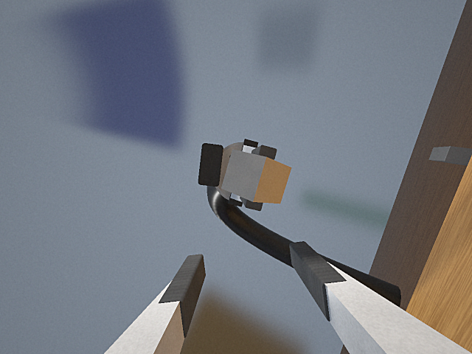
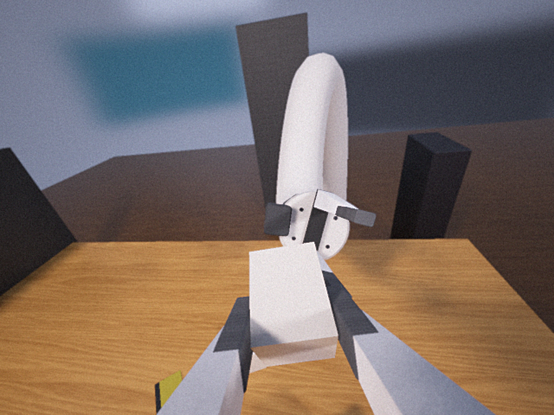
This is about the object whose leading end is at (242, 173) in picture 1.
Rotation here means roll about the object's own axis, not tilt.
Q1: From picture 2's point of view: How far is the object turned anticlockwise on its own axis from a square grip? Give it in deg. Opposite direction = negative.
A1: 2.5
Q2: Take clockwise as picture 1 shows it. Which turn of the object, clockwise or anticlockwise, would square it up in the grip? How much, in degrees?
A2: Anticlockwise, 2.5 degrees
